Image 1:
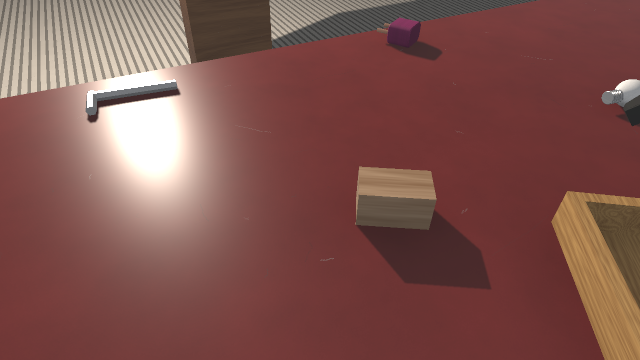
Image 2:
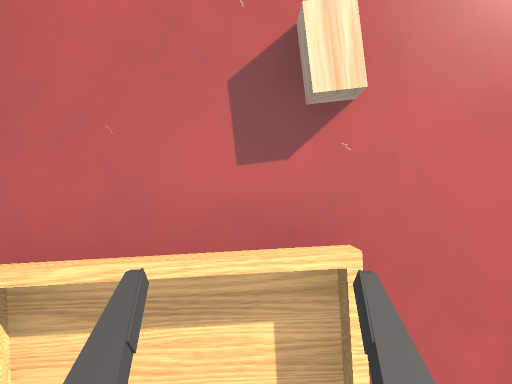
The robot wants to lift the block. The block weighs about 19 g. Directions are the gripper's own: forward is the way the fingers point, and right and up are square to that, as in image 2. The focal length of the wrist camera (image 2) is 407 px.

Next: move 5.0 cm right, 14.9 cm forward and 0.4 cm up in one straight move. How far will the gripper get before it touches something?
About 14.5 cm
